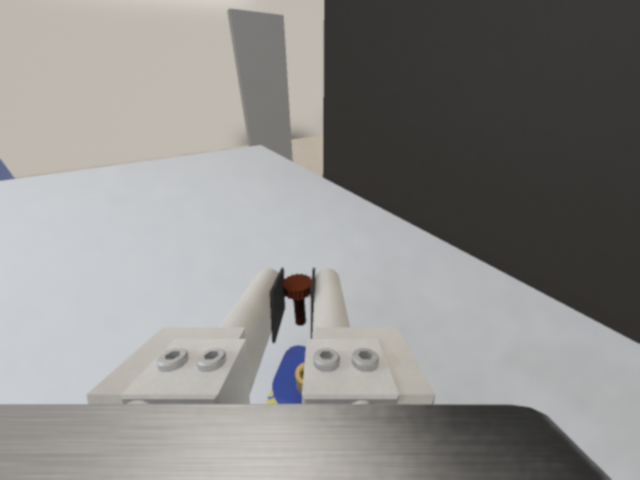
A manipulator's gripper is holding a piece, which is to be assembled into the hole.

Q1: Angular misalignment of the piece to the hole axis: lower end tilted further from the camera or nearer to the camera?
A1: nearer

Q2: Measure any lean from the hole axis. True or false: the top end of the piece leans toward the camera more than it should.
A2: False

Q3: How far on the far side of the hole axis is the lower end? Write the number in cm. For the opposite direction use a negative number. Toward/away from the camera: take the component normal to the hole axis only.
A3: -0.23

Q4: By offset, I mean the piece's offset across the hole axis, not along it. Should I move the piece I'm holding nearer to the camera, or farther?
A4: I should move it farther.

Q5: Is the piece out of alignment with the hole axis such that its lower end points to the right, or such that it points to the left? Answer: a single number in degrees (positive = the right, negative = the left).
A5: 1

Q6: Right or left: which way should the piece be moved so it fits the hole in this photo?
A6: right

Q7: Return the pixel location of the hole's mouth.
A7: [306, 372]

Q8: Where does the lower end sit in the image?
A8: [300, 322]

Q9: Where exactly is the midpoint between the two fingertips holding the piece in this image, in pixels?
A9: [298, 288]

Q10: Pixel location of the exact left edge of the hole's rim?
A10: [301, 373]

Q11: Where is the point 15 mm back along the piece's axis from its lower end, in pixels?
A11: [298, 299]

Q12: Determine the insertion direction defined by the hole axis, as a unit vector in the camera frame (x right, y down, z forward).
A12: [0.00, 0.83, 0.56]

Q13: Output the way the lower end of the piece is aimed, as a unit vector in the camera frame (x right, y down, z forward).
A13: [0.03, 0.90, 0.44]

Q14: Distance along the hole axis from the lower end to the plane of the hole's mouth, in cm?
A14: 5.55 cm

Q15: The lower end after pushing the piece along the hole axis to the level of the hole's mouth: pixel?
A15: [304, 376]
